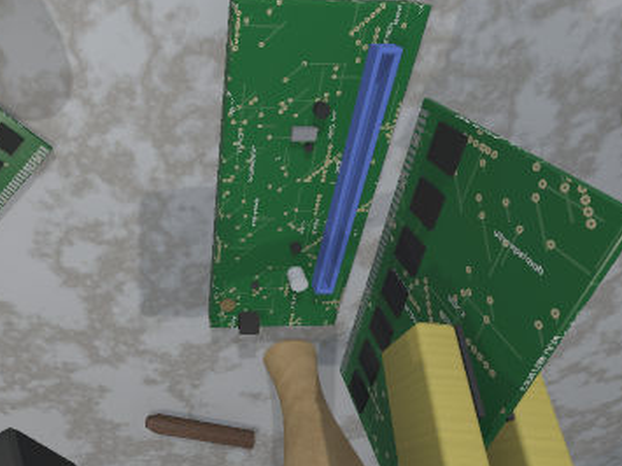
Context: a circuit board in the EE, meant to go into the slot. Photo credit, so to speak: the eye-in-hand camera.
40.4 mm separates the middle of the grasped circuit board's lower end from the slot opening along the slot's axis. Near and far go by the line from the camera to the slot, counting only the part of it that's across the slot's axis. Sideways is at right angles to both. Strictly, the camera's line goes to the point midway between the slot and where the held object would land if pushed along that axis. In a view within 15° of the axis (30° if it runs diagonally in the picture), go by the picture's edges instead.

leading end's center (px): (375, 260)
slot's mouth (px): (352, 193)
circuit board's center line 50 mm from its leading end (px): (477, 409)
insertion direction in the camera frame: [-0.06, -0.55, 0.83]
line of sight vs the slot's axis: 38 deg
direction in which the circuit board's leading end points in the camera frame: [-0.07, -0.52, 0.85]
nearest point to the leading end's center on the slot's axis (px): (399, 260)
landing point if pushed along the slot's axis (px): (332, 193)
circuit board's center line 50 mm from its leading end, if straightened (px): (473, 415)

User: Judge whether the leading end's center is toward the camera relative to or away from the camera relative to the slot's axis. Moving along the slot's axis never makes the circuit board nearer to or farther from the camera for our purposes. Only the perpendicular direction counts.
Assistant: toward

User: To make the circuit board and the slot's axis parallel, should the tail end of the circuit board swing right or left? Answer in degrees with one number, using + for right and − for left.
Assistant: -1

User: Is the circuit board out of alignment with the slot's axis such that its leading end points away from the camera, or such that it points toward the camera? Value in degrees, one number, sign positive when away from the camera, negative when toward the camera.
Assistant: +1
